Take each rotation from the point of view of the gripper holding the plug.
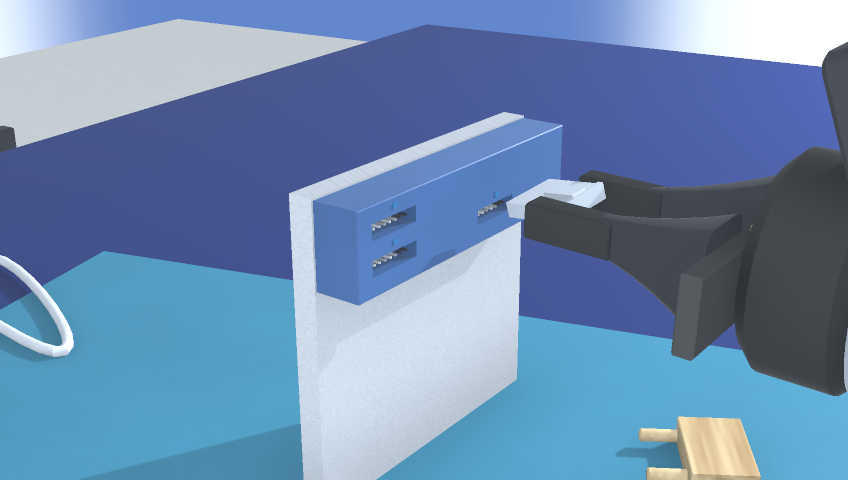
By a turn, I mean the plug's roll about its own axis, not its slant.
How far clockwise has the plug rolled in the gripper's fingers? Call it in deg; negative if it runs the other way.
-8
